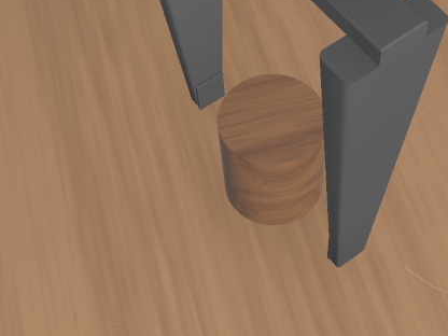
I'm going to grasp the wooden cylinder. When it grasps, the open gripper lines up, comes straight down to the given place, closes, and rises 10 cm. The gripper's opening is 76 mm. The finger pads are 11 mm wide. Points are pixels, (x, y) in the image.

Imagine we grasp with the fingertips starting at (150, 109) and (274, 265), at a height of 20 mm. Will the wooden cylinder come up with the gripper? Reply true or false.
false
